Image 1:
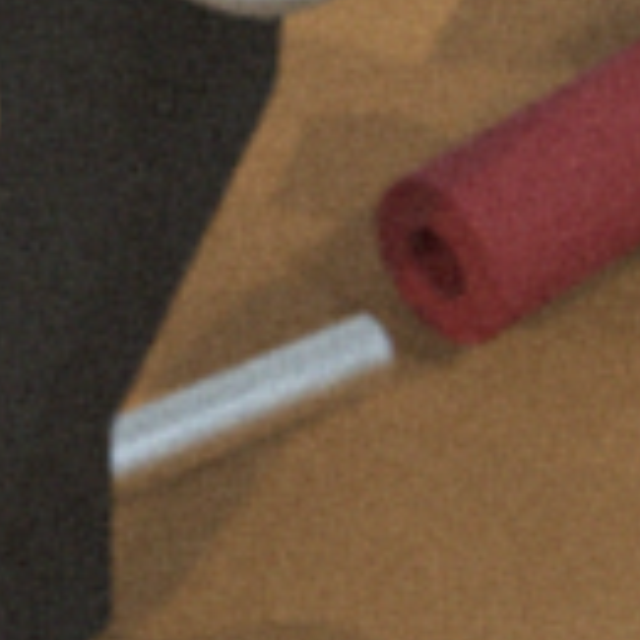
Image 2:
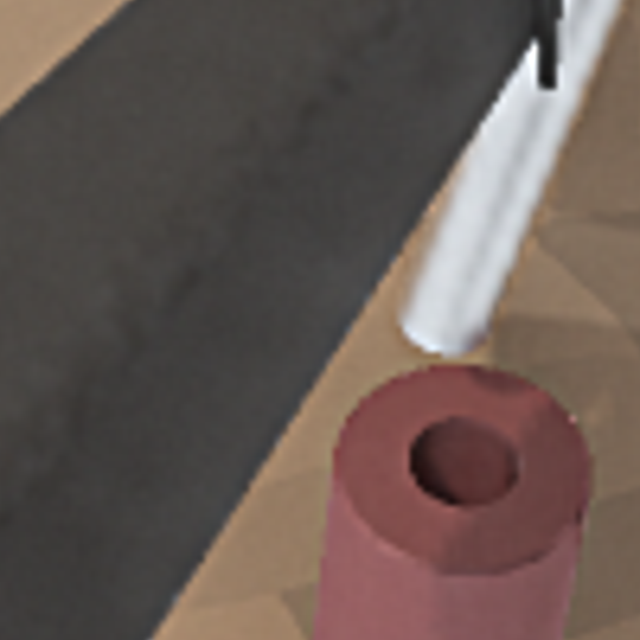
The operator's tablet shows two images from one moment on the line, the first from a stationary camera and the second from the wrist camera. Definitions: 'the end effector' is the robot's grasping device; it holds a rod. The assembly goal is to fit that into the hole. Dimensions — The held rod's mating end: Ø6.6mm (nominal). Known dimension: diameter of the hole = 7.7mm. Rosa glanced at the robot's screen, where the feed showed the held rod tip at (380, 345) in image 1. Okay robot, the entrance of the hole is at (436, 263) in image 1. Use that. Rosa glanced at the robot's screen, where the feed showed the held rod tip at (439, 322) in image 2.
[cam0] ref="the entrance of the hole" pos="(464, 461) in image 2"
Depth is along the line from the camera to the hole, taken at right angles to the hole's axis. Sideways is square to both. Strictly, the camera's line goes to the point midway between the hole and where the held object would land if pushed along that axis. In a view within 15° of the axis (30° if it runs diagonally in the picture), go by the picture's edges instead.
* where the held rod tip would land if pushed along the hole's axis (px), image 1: (458, 297)
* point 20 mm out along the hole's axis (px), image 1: (278, 359)
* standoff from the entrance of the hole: 10 mm
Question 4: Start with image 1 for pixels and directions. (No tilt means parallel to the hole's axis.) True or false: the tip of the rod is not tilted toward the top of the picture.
True
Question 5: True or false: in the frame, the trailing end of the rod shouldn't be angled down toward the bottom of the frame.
False
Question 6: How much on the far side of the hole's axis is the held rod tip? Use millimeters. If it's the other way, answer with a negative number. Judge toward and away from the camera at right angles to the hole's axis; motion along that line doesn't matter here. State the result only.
0
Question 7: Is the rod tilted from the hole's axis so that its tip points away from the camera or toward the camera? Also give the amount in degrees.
6.2° toward
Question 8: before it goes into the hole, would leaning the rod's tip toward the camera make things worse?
yes
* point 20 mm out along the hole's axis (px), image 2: (498, 244)
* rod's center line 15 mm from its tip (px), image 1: (241, 404)
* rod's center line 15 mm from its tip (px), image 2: (503, 161)
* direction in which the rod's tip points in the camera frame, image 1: [0.77, -0.29, 0.57]
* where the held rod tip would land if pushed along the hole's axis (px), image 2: (424, 428)
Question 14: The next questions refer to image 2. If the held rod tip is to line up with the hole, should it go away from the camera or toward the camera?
toward
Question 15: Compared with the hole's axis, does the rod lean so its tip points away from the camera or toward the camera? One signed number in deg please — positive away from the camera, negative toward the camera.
0.4
